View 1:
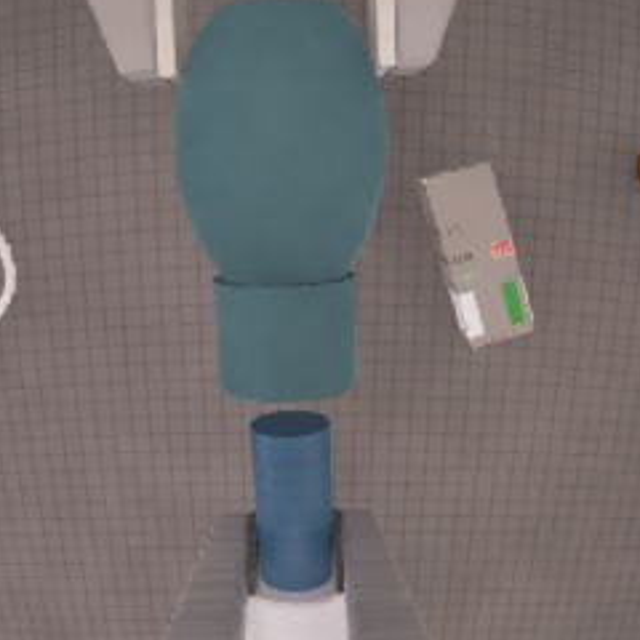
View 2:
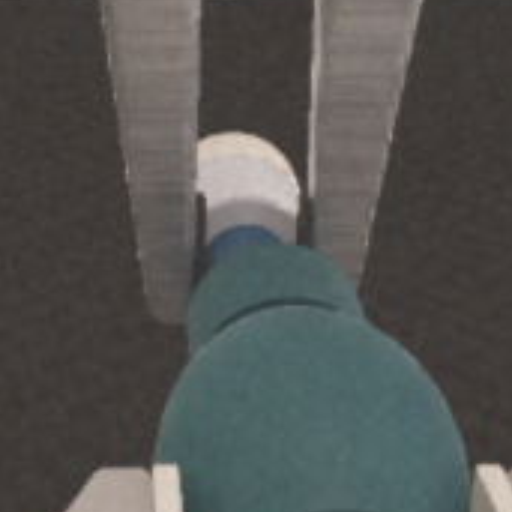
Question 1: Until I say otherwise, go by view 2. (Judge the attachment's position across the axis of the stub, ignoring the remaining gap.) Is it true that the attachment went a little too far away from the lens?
No

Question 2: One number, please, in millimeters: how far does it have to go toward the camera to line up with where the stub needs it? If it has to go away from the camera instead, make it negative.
-8 mm

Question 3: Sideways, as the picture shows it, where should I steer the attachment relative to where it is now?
Further left

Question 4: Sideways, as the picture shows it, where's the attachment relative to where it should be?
Too far right
